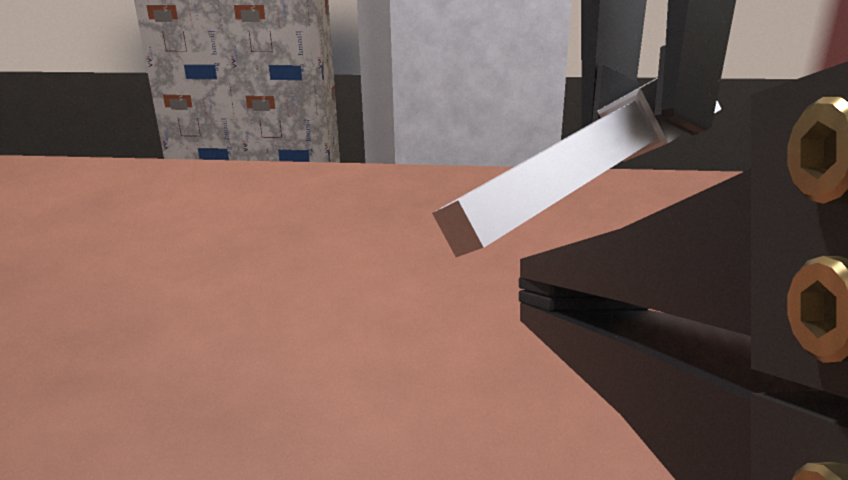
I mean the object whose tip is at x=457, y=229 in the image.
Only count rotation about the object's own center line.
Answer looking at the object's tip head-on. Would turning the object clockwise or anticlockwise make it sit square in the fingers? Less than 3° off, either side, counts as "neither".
Clockwise
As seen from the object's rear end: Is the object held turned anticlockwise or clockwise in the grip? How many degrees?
Clockwise, 12°
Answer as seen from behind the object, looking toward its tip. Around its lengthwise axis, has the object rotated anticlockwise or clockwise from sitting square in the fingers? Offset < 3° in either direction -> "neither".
Clockwise
